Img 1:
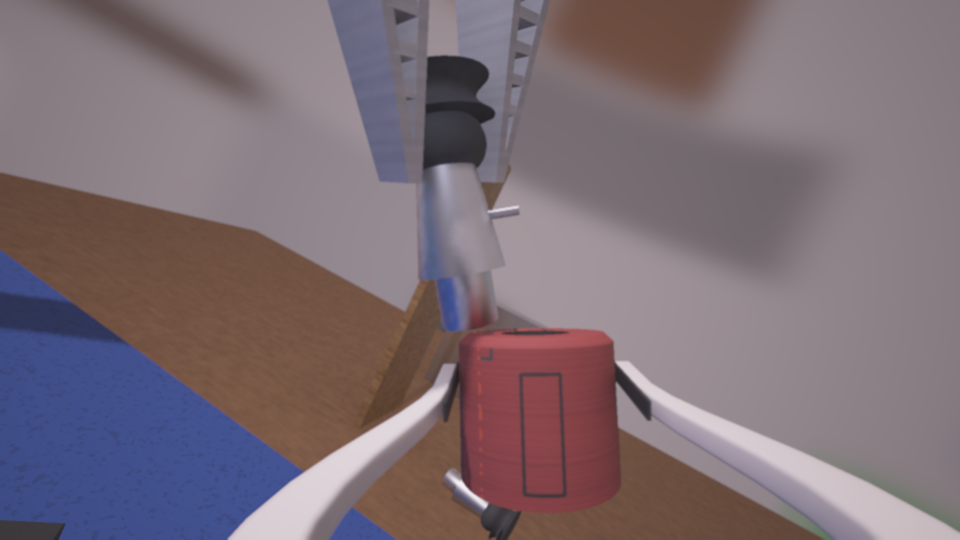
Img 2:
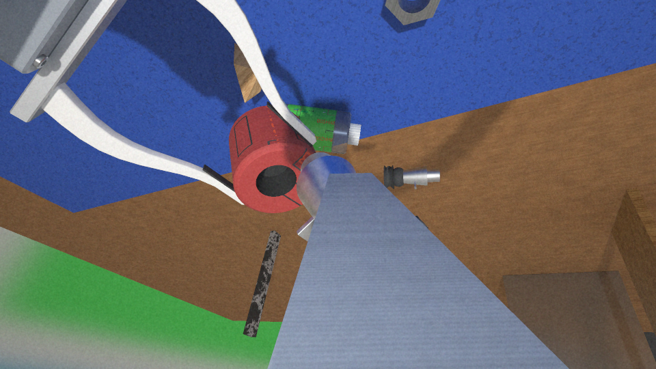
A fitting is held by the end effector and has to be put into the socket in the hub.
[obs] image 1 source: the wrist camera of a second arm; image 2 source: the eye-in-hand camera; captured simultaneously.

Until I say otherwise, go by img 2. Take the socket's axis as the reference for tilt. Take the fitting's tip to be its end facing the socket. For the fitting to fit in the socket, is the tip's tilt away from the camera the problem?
Yes
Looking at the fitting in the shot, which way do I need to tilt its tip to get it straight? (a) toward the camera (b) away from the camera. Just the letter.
a
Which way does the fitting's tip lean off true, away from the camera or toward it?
Away
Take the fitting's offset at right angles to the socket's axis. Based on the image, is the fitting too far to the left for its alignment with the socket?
No
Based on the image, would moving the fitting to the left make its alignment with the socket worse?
No
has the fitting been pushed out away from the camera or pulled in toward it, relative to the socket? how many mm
pulled in toward the camera, 1 mm
